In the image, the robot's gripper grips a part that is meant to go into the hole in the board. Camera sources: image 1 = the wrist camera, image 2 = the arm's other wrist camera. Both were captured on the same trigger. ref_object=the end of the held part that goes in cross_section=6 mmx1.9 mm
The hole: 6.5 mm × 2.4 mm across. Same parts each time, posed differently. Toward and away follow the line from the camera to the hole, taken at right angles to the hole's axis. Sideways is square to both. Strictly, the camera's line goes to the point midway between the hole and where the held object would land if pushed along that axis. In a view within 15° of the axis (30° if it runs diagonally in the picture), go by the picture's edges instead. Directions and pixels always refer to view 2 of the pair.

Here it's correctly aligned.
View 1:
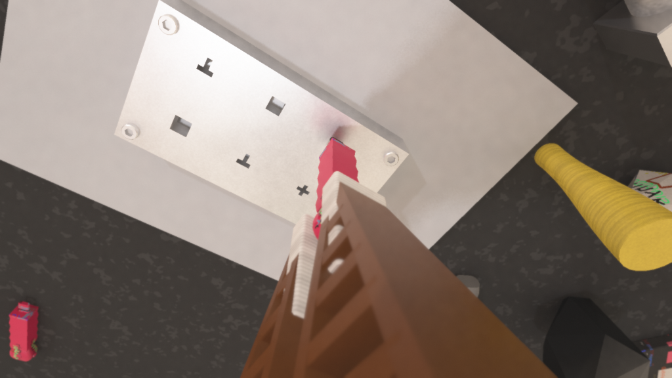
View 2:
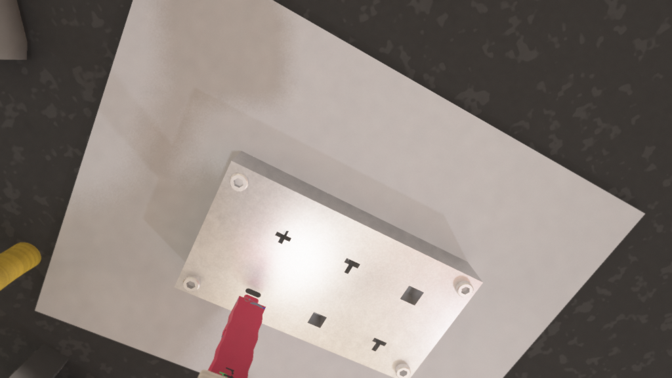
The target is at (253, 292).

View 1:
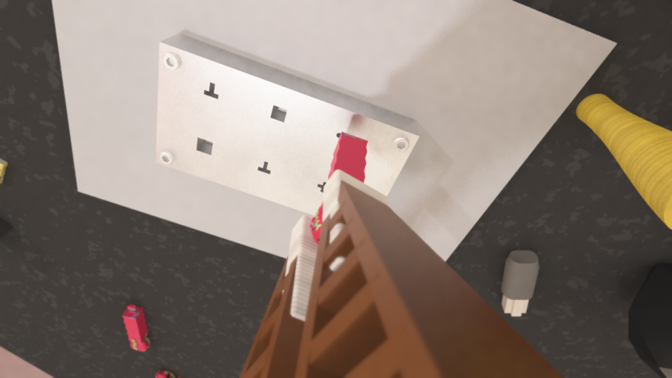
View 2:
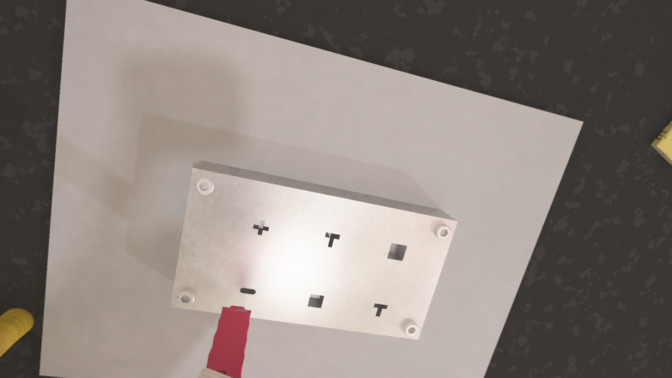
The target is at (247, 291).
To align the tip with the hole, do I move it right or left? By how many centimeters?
right, 0.3 cm

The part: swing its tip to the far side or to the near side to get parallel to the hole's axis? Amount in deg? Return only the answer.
0.0°

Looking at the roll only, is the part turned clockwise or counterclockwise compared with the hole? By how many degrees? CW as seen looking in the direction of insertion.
counterclockwise, 0.3°

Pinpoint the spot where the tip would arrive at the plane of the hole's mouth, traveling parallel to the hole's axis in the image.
(239, 299)

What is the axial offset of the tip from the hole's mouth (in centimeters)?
0.6 cm

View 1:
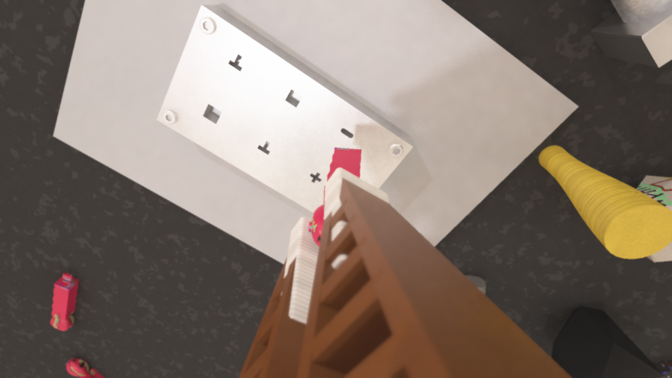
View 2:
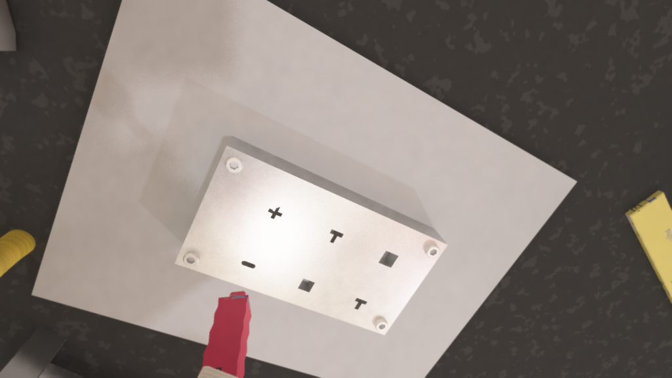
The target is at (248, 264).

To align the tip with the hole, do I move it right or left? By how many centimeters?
right, 0.2 cm

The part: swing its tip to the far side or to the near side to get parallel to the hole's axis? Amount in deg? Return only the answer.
0.0°

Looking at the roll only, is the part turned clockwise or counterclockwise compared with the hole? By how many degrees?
counterclockwise, 29.9°

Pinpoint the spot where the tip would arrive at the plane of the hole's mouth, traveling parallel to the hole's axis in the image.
(243, 263)

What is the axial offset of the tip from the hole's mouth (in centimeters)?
2.1 cm

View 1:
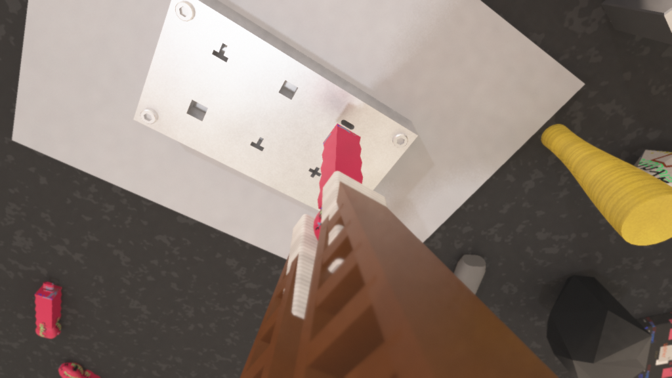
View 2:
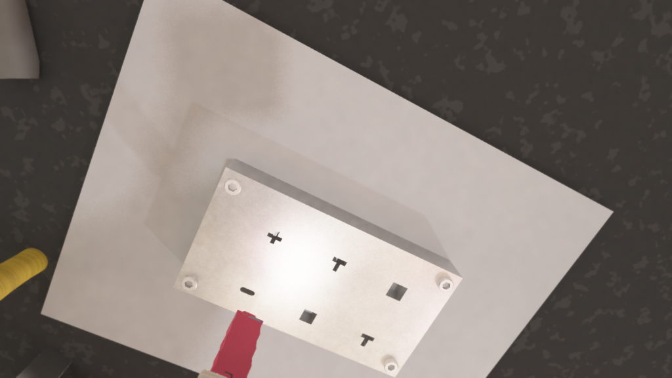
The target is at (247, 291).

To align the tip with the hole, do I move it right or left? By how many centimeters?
left, 0.4 cm

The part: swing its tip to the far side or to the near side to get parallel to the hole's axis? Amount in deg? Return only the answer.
near side, 5.9°

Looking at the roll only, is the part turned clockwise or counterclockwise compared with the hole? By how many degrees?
clockwise, 0.8°

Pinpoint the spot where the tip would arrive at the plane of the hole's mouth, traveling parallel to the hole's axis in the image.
(254, 297)

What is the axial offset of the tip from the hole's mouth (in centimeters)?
1.2 cm

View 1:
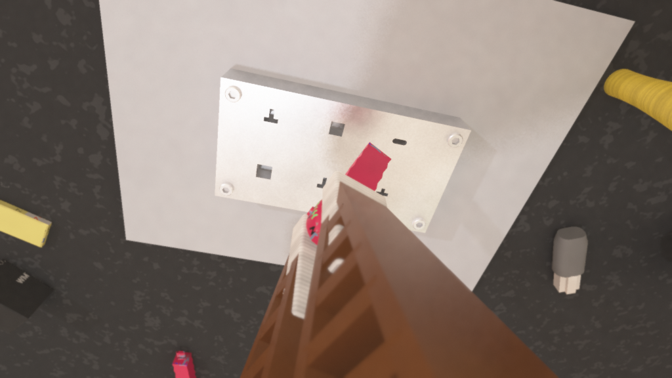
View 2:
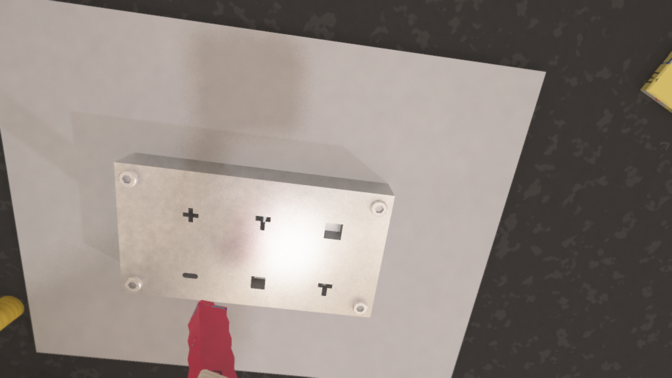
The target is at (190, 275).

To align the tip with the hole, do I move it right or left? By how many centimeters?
left, 1.1 cm

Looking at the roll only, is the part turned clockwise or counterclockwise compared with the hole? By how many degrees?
clockwise, 20.2°

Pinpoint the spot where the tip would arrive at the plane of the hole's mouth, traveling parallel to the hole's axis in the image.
(218, 279)

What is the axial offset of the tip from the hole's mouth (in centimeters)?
1.6 cm

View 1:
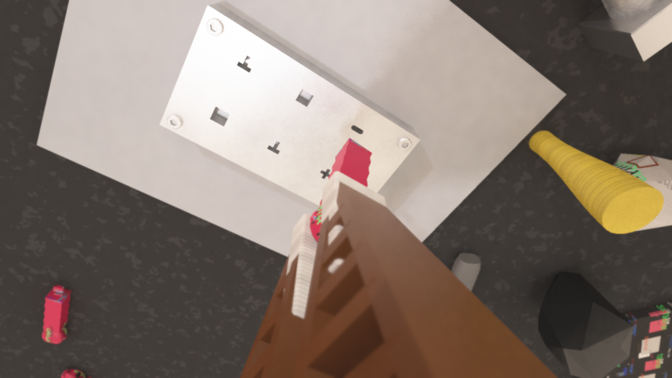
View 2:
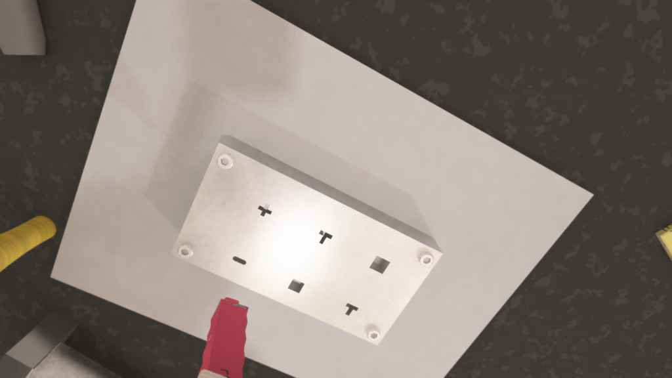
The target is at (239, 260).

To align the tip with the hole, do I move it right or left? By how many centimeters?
left, 0.4 cm

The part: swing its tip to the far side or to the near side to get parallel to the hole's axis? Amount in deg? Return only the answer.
near side, 4.8°

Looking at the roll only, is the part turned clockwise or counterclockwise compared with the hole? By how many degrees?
0.0°

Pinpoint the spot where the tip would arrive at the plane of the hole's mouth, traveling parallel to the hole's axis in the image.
(246, 265)

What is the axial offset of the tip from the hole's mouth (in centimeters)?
2.5 cm
